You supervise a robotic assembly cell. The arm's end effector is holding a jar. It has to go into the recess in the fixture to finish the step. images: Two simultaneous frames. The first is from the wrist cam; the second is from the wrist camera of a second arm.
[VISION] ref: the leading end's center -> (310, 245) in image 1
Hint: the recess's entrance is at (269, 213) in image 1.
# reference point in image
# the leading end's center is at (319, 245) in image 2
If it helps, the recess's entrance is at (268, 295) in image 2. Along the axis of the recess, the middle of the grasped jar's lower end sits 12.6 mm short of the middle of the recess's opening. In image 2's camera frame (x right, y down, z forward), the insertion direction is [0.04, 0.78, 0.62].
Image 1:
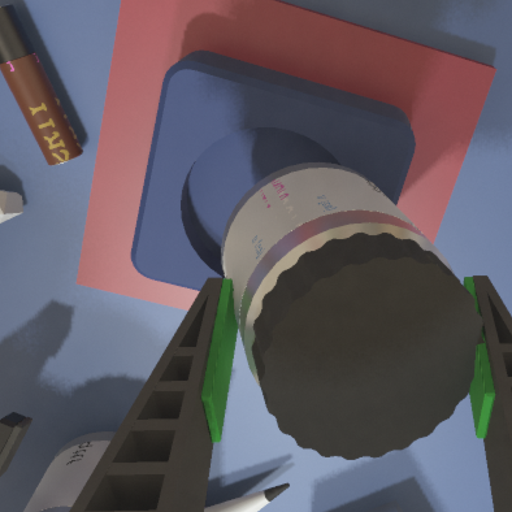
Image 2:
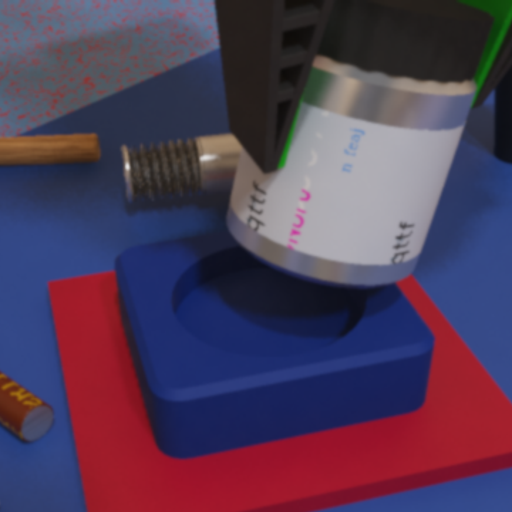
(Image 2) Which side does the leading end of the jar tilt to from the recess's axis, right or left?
Left
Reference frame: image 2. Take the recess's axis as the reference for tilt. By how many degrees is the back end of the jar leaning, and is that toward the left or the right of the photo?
12°, toward the right.
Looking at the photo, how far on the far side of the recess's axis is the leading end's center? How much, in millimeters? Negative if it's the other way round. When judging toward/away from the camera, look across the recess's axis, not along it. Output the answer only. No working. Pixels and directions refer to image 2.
+3.3
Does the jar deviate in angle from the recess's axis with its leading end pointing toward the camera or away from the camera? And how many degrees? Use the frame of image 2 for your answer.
Toward, 9 degrees
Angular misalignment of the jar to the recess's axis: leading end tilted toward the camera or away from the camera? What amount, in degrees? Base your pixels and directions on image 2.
Toward, 9 degrees
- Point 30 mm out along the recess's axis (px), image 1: (256, 258)
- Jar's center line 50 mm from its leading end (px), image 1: (365, 341)
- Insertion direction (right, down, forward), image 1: [-0.04, -0.38, 0.92]
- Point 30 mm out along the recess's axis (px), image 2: (268, 187)
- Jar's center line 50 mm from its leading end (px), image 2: (378, 34)
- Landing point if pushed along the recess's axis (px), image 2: (316, 288)
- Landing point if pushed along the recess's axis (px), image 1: (312, 227)
